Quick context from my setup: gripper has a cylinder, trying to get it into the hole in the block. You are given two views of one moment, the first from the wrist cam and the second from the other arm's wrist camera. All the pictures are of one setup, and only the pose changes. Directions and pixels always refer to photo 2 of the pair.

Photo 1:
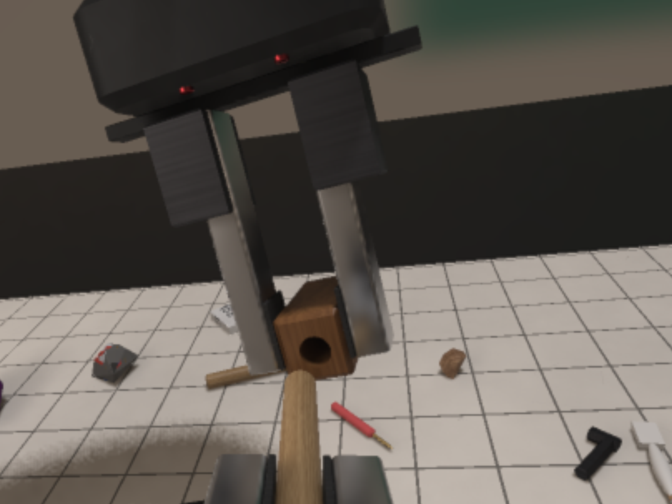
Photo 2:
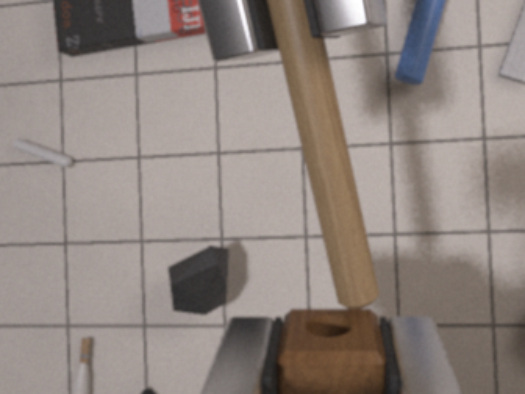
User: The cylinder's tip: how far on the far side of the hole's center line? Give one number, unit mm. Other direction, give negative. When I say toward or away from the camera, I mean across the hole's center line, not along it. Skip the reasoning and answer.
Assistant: 11.2
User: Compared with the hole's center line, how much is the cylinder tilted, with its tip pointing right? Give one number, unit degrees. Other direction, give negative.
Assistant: 12
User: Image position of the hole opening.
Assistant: [328, 325]
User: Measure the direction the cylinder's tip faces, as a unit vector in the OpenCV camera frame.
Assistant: [0.22, 0.96, 0.19]

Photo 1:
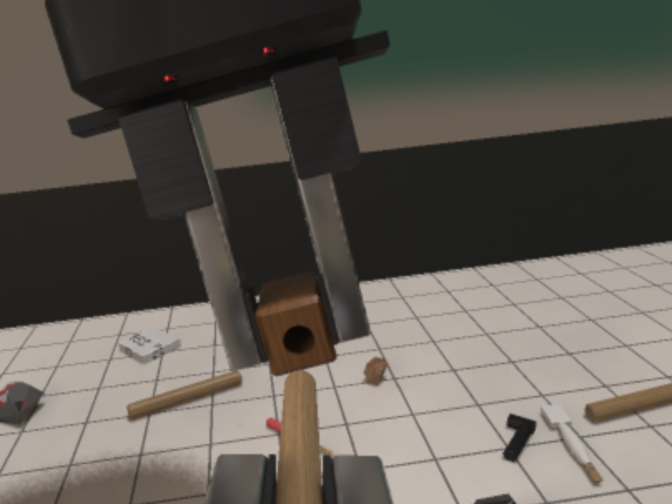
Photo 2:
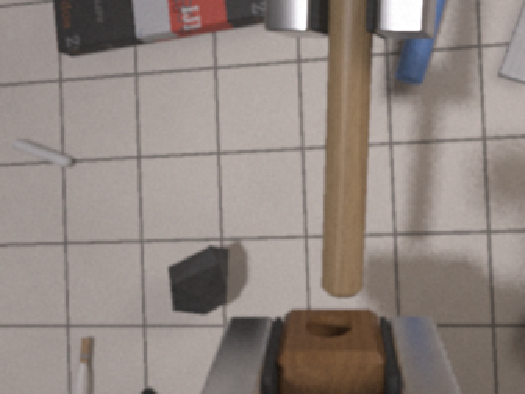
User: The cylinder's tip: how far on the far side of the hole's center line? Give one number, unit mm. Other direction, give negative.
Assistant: 15.7
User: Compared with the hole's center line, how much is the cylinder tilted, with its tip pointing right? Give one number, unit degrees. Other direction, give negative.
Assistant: -2
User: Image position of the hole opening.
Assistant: [328, 325]
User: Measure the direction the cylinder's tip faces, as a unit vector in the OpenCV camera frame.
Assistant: [-0.03, 0.98, 0.18]

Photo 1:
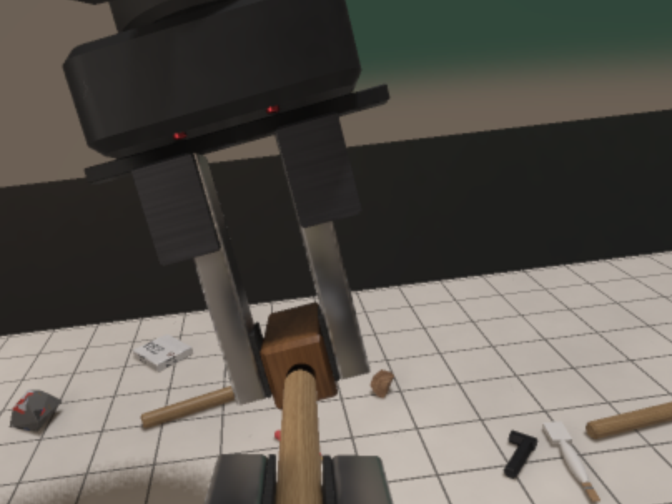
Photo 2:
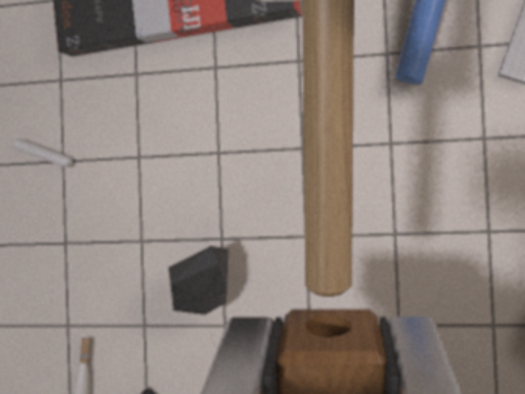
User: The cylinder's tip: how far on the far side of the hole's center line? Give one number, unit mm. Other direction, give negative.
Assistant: -1.8
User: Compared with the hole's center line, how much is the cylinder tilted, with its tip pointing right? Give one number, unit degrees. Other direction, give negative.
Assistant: 0
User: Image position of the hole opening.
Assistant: [328, 325]
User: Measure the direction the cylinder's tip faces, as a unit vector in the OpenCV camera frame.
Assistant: [0.00, 0.98, 0.19]
